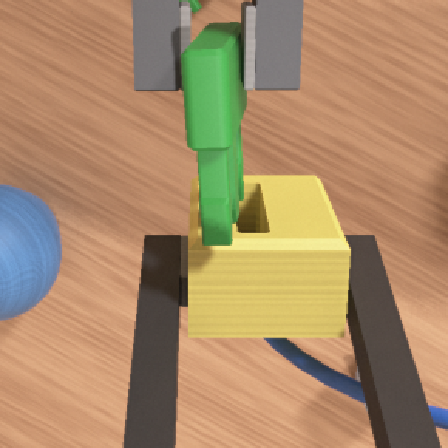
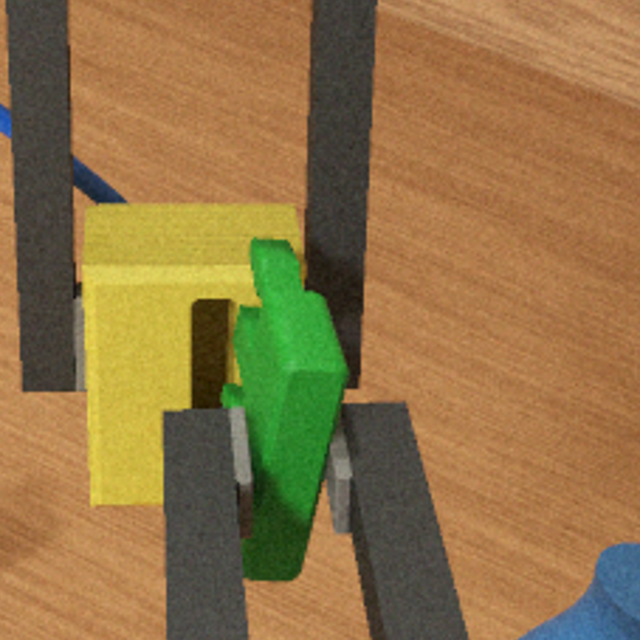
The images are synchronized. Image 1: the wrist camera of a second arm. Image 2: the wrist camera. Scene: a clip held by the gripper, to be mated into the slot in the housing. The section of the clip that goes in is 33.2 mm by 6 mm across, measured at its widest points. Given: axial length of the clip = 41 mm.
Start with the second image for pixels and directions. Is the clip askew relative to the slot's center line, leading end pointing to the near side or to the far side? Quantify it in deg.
1° to the near side
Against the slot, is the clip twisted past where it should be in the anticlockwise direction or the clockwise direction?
clockwise
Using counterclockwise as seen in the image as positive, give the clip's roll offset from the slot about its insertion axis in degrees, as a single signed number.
-8
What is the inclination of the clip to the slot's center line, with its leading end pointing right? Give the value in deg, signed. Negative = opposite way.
-4
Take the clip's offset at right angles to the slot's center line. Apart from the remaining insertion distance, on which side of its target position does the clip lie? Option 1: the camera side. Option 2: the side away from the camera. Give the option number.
1
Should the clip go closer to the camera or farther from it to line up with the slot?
Farther
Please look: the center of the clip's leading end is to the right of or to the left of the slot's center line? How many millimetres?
7.7 mm right
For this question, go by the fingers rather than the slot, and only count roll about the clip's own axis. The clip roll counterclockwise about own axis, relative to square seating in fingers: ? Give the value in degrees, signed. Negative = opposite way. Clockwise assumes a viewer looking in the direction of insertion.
-10
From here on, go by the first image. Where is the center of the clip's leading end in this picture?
(224, 219)
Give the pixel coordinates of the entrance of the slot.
(249, 205)
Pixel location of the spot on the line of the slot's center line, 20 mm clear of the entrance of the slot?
(251, 124)
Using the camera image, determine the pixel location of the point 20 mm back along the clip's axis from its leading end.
(220, 131)
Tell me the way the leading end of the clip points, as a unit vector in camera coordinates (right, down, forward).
[0.06, 0.94, 0.34]
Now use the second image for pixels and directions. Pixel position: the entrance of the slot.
(212, 390)
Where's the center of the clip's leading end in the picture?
(254, 322)
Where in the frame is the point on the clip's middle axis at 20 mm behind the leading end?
(271, 394)
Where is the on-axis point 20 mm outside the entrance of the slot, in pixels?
(217, 464)
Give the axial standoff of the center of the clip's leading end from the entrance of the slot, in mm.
2.1
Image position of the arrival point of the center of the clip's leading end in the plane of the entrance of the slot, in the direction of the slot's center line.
(253, 315)
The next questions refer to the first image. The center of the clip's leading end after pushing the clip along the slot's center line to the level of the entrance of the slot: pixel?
(224, 228)
